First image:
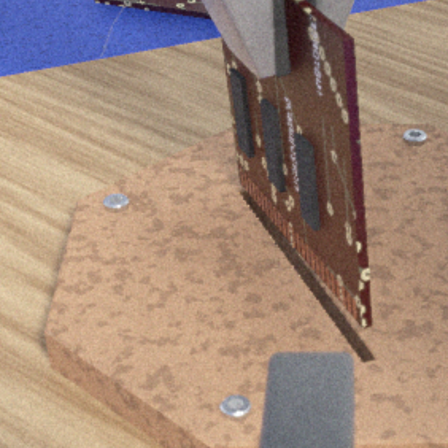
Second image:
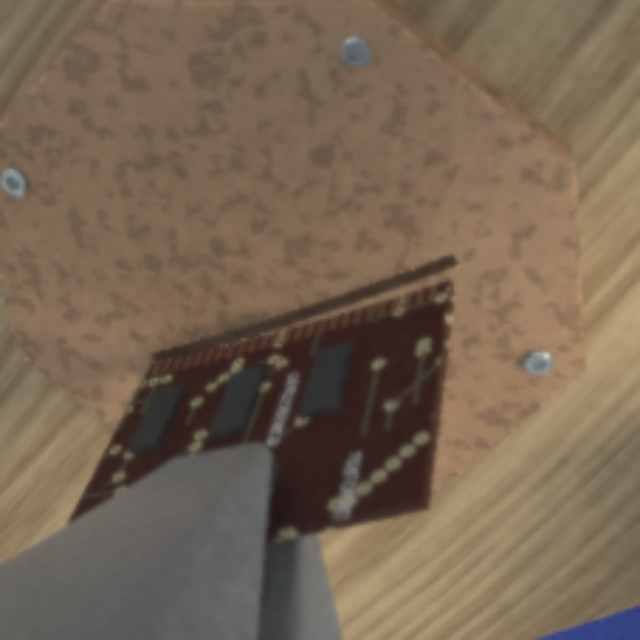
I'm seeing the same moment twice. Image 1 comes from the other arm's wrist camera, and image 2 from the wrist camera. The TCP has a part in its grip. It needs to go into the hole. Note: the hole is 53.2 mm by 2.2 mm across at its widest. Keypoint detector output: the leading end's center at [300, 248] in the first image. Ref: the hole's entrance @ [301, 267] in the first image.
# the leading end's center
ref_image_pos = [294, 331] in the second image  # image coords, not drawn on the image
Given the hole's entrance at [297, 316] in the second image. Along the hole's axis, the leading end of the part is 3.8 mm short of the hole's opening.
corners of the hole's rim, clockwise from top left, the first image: [238, 191], [250, 188], [376, 357], [362, 361]
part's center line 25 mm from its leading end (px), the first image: [286, 107]
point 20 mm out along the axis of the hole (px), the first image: [299, 162]
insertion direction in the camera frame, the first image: [-0.02, 0.79, 0.62]
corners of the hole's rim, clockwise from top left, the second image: [150, 354], [451, 255], [458, 266], [158, 364]
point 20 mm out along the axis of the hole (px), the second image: [276, 391]
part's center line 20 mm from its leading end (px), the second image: [265, 415]
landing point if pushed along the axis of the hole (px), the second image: [298, 318]
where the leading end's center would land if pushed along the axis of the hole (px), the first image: [300, 267]

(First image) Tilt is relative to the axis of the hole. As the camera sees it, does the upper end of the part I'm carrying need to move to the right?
Yes

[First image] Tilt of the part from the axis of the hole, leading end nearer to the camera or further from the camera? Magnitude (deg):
nearer, 3.4°

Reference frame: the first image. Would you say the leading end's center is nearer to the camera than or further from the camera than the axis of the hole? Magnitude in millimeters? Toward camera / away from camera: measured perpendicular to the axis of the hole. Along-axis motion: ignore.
0 mm

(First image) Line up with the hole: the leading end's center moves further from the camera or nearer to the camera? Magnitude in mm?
0 mm

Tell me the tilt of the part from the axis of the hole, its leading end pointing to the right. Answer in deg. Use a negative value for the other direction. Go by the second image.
1.9

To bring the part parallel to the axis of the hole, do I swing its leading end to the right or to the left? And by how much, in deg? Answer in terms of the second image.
left, 1.9°
